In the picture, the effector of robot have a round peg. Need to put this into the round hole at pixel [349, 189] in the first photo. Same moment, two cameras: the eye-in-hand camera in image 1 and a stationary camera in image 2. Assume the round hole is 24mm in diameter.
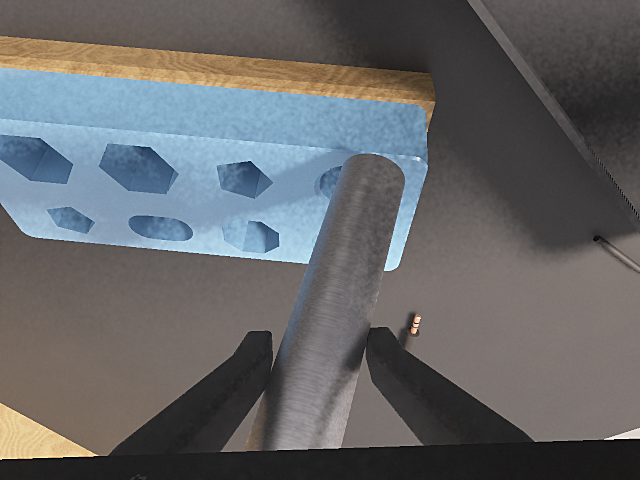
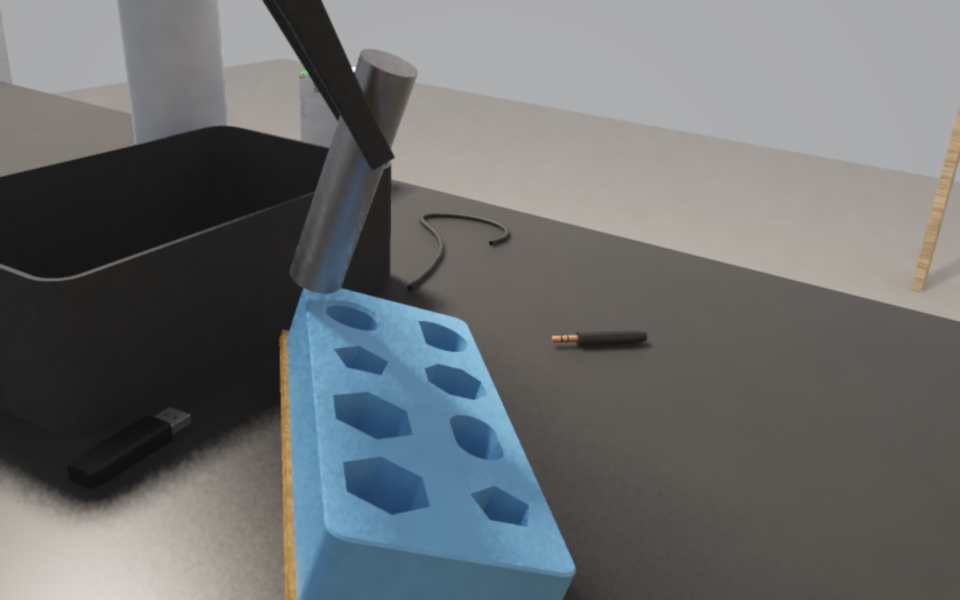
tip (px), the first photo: (372, 177)
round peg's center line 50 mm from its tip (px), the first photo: (337, 297)
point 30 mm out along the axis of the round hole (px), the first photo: (343, 253)
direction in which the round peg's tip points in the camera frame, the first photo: [0.27, -0.78, 0.56]
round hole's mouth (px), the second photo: (353, 314)
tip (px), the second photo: (315, 278)
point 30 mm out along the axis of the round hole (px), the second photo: (374, 253)
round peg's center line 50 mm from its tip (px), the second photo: (349, 179)
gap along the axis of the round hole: 9.5 mm
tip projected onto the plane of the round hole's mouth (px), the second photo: (309, 297)
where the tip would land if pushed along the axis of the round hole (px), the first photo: (373, 157)
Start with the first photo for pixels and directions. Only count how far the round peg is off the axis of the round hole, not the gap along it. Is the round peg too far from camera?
No
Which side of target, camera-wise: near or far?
Near.
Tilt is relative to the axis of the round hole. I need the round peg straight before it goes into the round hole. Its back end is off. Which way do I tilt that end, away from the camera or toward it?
Away from the camera.
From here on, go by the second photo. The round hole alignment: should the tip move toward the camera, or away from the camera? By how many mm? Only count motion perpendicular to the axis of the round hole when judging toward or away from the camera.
toward, 3.7 mm
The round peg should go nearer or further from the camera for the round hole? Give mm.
Nearer, 3.7 mm.
